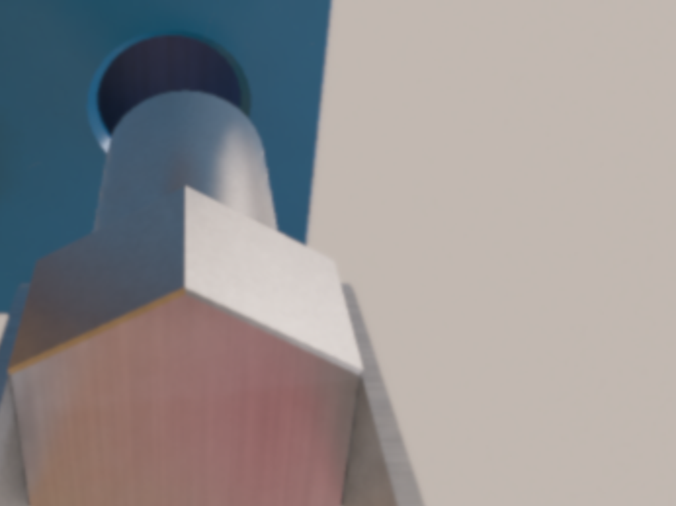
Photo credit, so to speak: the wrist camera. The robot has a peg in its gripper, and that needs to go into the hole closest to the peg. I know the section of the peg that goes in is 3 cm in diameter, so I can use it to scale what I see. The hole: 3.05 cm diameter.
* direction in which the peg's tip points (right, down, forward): [0.00, -0.51, 0.86]
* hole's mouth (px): (169,107)
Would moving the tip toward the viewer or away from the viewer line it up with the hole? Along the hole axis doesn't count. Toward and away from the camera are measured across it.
toward
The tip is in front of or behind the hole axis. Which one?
behind
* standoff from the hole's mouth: 19.0 mm
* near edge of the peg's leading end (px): (177,91)
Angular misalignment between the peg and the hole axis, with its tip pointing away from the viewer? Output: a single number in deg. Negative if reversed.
3
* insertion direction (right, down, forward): [-0.07, -0.56, 0.83]
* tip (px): (185,163)
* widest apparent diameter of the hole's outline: 146 px
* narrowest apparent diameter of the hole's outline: 130 px
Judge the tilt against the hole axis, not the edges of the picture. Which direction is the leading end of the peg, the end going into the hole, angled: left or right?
right
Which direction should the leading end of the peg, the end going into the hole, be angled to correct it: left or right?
left
